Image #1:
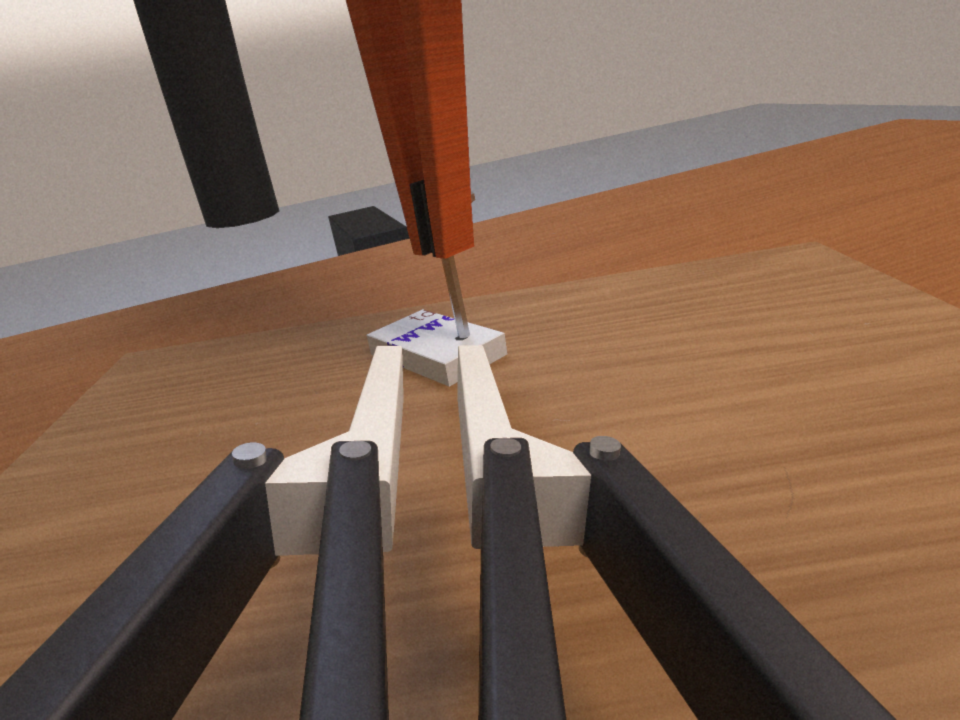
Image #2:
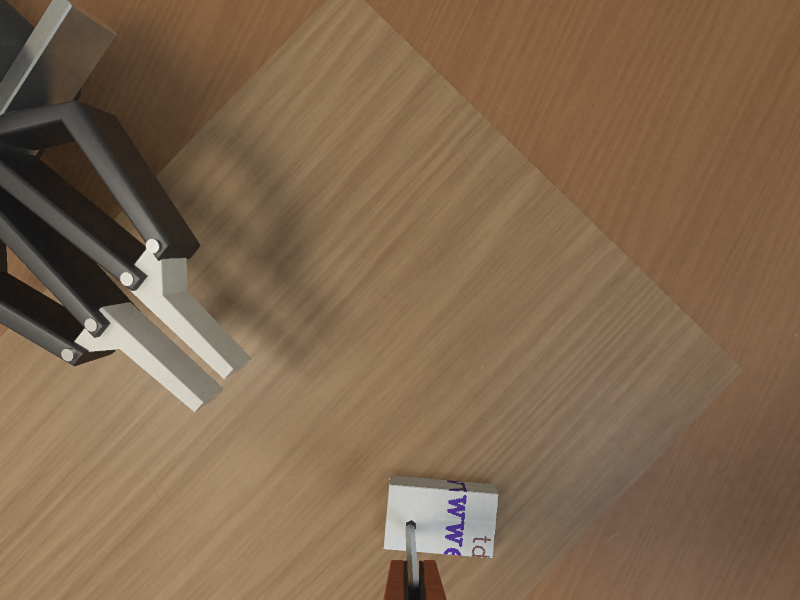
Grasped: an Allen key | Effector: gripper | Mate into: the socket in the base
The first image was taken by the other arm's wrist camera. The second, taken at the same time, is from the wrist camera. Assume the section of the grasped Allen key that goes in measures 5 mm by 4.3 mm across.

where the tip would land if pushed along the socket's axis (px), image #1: [464, 336]
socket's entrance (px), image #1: [461, 337]
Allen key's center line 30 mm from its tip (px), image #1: [448, 263]
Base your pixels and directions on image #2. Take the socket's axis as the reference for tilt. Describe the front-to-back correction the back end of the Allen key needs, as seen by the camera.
Leaning away from the camera
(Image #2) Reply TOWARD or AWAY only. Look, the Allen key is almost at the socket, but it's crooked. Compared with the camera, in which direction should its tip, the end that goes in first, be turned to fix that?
TOWARD
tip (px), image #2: [409, 529]
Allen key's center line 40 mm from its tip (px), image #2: [413, 591]
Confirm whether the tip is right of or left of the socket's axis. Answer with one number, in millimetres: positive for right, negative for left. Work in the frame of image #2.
-0.6
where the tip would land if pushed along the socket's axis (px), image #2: [409, 528]
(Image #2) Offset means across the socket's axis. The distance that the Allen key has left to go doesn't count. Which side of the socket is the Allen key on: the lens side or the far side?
the far side
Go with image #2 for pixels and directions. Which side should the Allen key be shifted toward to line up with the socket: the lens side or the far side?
the lens side
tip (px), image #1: [464, 336]
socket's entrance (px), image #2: [410, 525]
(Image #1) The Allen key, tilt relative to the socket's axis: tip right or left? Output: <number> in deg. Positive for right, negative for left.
2
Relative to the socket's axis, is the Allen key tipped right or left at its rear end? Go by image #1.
left
